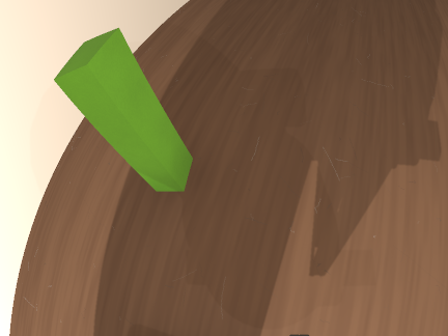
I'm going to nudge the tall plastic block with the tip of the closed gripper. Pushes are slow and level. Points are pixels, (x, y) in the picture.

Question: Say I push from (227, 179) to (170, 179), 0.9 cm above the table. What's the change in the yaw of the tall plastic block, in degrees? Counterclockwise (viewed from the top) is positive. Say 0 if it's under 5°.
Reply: -37
